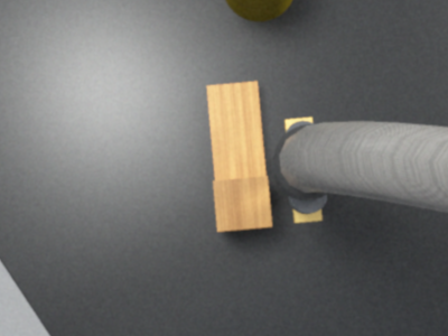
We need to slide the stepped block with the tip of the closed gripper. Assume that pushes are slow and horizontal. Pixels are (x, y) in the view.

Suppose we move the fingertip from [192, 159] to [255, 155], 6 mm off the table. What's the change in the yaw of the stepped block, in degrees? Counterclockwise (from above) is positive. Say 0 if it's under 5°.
-39
